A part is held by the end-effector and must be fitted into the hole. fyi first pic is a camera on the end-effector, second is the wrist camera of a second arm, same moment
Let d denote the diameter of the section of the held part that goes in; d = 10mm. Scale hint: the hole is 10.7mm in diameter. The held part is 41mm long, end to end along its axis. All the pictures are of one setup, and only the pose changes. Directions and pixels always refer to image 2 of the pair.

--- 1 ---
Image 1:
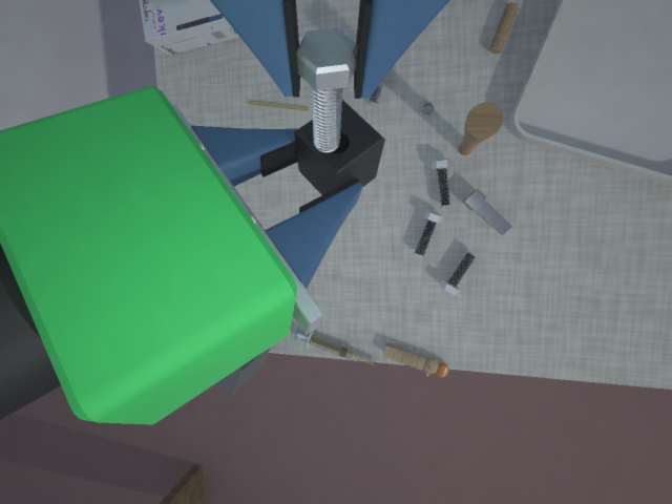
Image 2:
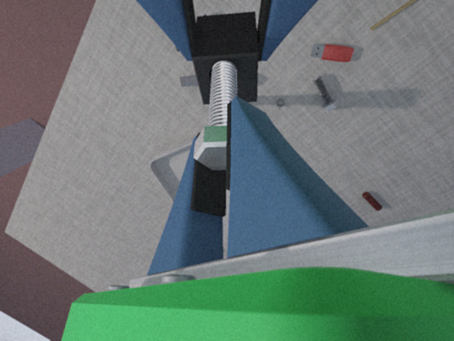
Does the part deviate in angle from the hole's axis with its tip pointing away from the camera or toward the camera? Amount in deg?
0°
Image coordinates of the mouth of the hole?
(222, 75)
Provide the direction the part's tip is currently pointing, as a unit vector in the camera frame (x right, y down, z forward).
[0.02, -0.87, 0.48]

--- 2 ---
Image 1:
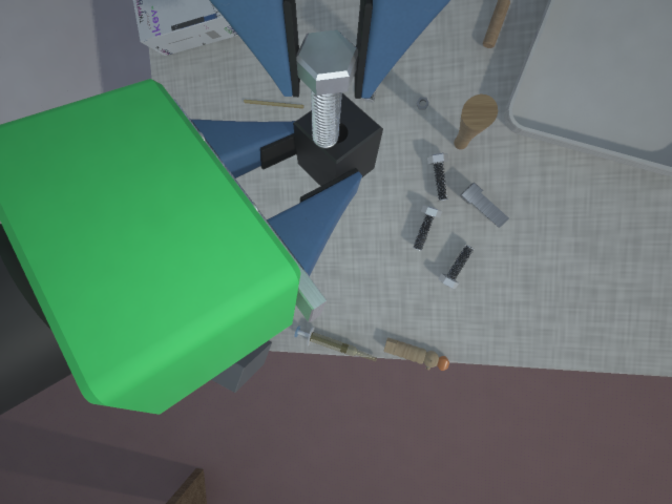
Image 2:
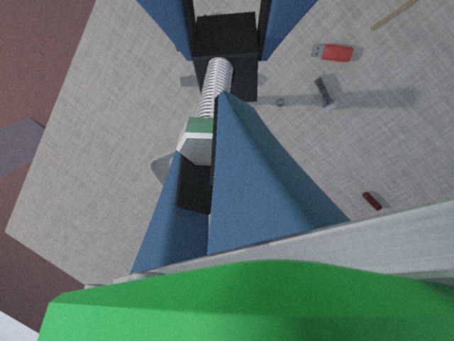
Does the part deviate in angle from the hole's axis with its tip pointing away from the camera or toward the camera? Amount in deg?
Away, 2°
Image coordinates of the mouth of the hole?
(222, 75)
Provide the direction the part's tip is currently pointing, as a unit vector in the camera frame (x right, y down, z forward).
[0.10, -0.85, 0.52]

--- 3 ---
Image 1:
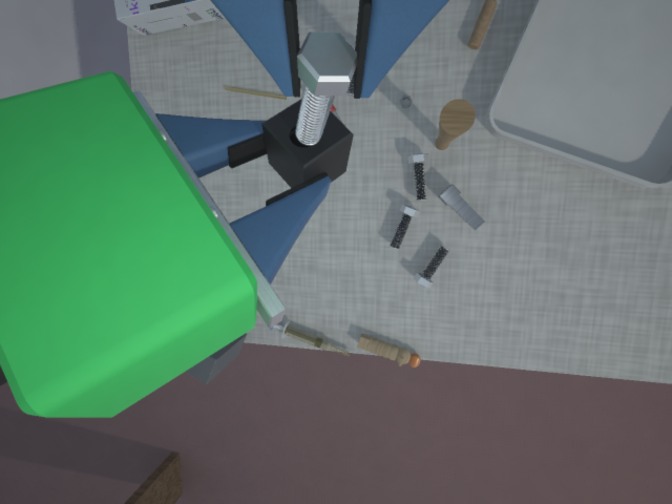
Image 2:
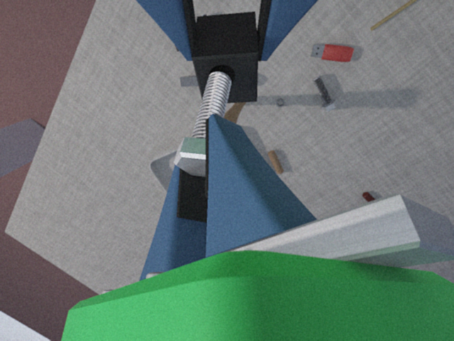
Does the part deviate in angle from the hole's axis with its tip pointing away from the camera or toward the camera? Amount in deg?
Toward, 4°
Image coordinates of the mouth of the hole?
(222, 75)
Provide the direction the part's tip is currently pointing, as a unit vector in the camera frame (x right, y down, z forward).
[0.17, -0.89, 0.42]

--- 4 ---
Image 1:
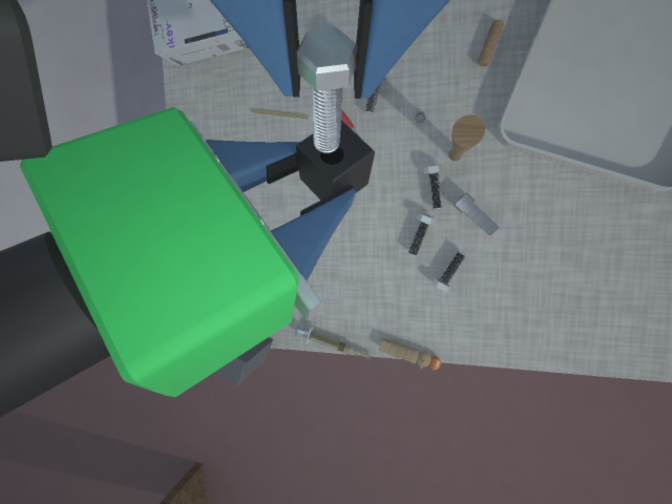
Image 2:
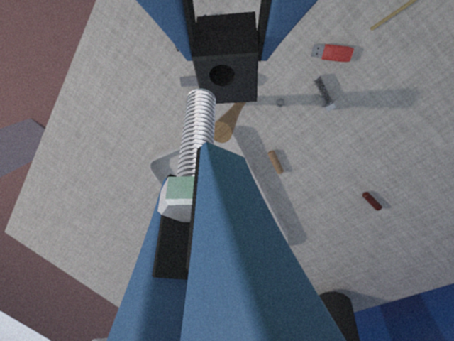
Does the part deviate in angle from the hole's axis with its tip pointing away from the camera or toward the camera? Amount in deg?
0°
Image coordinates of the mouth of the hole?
(222, 75)
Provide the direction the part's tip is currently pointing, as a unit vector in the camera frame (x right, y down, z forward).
[0.02, -0.87, 0.48]

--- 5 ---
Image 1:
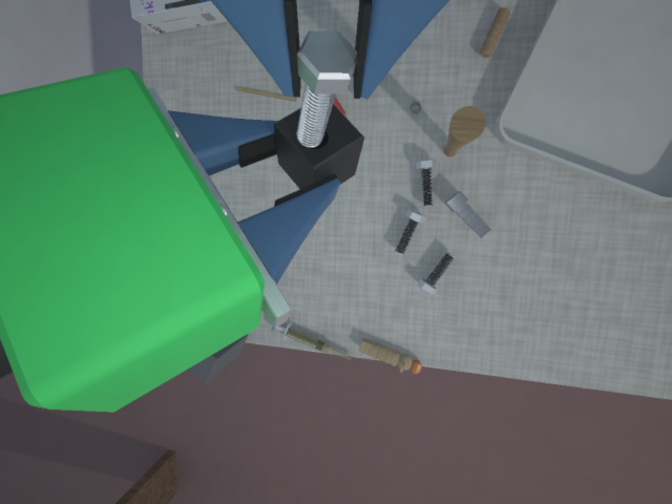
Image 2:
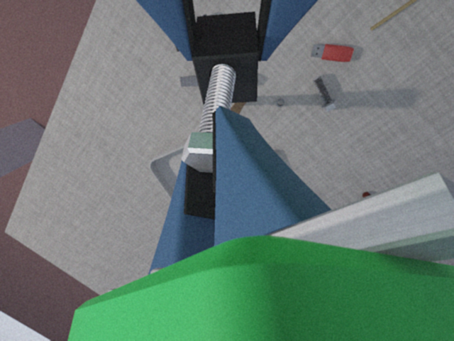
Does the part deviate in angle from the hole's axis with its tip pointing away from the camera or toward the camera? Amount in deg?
Toward, 4°
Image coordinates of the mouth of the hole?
(222, 75)
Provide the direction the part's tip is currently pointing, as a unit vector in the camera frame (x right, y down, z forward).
[0.14, -0.90, 0.42]

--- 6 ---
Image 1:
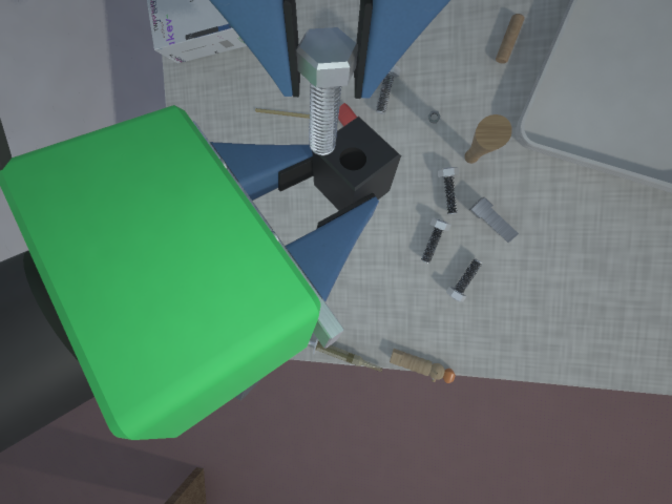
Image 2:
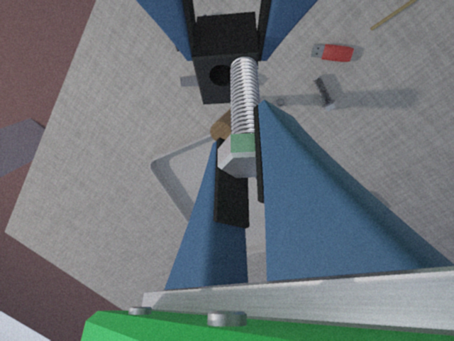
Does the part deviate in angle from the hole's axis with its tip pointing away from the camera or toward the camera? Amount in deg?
Toward, 4°
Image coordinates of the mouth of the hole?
(222, 75)
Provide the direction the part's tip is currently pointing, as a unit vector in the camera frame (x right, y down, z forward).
[0.00, -0.91, 0.43]
